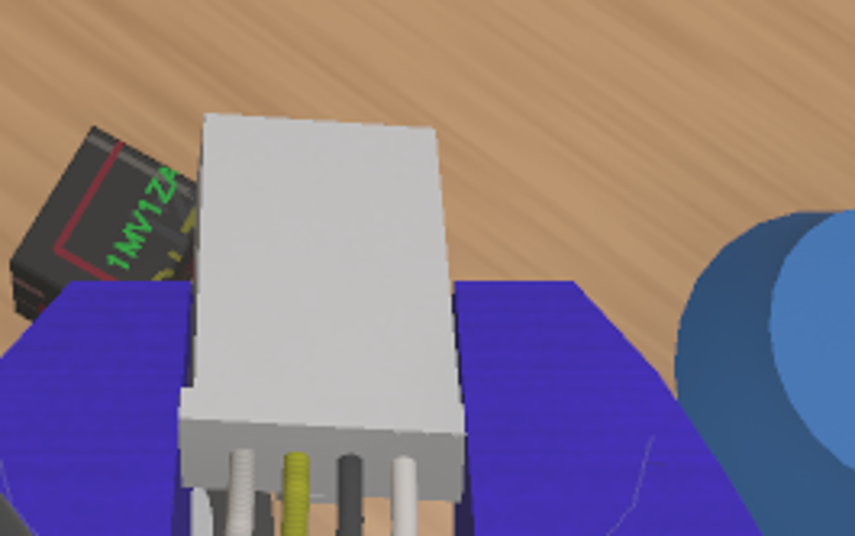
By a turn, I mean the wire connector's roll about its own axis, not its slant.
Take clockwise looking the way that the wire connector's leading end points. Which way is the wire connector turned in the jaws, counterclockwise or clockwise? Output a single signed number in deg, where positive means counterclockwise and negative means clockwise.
-6.6
